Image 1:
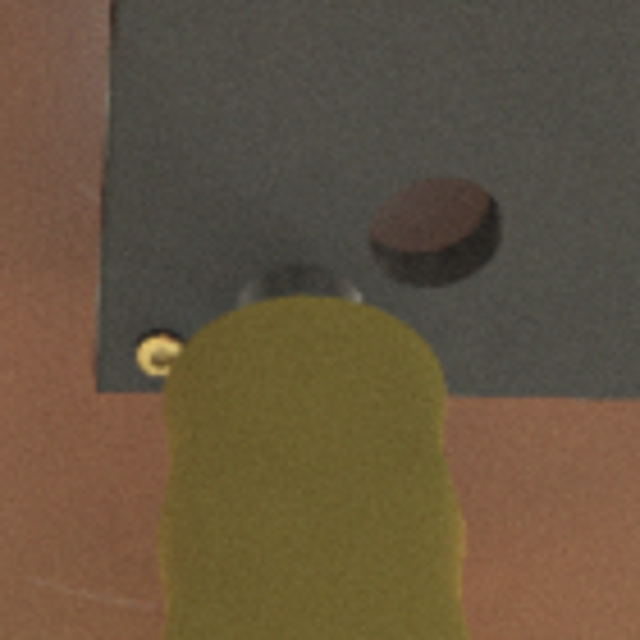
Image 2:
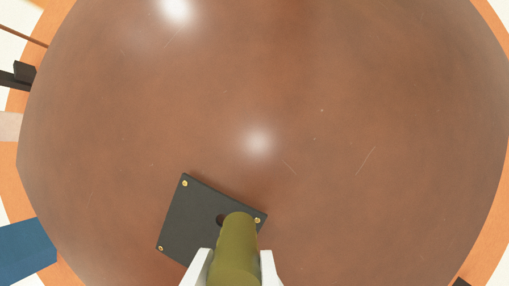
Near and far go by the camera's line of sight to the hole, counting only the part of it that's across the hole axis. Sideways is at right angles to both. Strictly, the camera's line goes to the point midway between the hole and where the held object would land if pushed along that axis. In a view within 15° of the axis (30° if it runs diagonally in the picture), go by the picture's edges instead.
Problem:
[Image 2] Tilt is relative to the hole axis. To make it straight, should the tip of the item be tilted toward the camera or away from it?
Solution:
The tip should be tilted 4° toward the camera.
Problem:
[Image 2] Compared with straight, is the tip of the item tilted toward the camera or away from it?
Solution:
The tip is tilted 4° away from the camera.
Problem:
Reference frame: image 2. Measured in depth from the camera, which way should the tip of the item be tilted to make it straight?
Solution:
Toward the camera
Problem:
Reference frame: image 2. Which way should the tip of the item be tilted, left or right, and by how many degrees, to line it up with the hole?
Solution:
Right, 5 degrees
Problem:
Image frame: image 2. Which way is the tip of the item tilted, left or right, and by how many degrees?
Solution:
Left, 5 degrees
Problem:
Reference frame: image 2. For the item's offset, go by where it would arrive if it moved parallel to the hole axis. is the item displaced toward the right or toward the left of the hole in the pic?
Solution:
toward the right
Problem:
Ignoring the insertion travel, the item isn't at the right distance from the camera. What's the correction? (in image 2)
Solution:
Move it farther from the camera.
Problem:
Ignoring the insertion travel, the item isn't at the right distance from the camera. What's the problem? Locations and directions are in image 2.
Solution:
It's too close to the camera.
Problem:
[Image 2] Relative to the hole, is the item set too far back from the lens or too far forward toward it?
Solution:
Too far forward toward the lens, 6.6 mm.
